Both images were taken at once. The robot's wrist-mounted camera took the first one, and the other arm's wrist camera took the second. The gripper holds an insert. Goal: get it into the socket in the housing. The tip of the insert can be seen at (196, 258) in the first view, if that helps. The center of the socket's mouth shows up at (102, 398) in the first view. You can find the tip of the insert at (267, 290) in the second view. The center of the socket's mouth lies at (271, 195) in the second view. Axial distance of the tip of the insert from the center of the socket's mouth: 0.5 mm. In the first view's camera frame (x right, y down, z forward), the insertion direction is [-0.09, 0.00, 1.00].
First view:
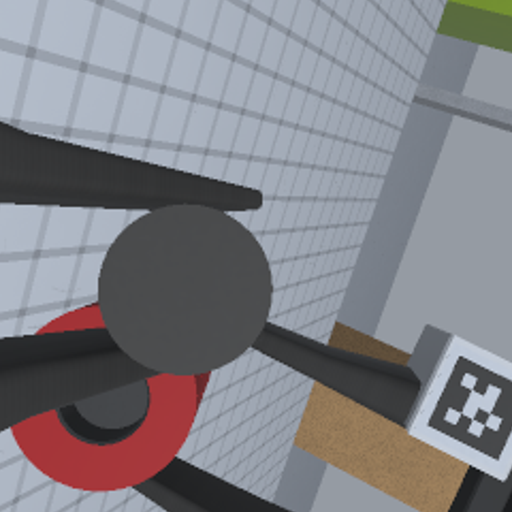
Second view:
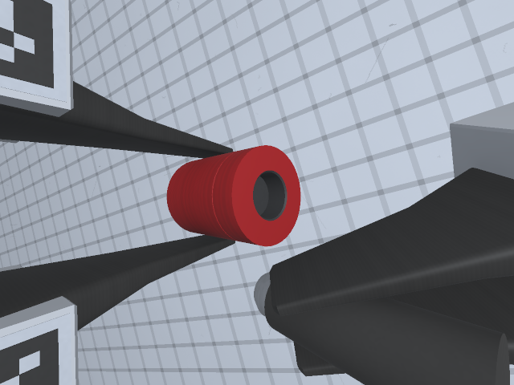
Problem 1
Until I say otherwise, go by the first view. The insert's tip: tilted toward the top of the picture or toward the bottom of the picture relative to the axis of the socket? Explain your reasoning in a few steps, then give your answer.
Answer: Tip at (196, 258)
30 mm back along its center line: (191, 275)
If it were straight, that would be at (168, 266)
The difference has a component of 9.7 px toward the bottom of the picture
At about 9.5 px/mm, that's 9.7 / 9.5 = 1.0 mm
Its tail end leans asin(1.0 / 30) = 2° that way, so its tip points toward the top of the picture
Final answer: Up

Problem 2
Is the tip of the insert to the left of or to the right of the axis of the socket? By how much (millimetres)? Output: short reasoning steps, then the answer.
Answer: Tip at (196, 258), socket at (102, 398)
Gap along the axis ≈ 0.5 mm
Pushed straight in, it lands at (197, 258)
Its miss has a component of 94.8 px to the right
Scale that way ≈ 6.72 px/mm
Offset = 94.8 / 6.72 = 14.1 mm
Final answer: Right, 14.1 mm

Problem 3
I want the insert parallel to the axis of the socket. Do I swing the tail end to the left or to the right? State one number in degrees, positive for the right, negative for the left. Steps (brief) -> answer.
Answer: Tip at (196, 258)
30 mm back along its center line: (191, 275)
If it were straight, that would be at (168, 266)
The difference has a component of 22.5 px to the right
At about 9.64 px/mm, that's 22.5 / 9.64 = 2.3 mm
Its tail end leans asin(2.3 / 30) = 4° that way, so its tip points to the left
Final answer: -4

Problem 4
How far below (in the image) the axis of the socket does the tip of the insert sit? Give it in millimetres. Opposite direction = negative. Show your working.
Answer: Tip at (196, 258), socket at (102, 398)
Gap along the axis ≈ 0.5 mm
Pushed straight in, it lands at (197, 258)
Its miss has a component of 139.1 px toward the top of the picture
Scale that way ≈ 6.6 px/mm
Offset = 139.1 / 6.6 = 21.1 mm
Final answer: -21.1
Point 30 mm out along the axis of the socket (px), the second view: (388, 193)
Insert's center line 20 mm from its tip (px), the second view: (333, 319)
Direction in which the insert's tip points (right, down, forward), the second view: [-0.63, 0.03, 0.77]
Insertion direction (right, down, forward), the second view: [-0.70, 0.03, 0.72]
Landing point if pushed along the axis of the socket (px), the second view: (265, 289)
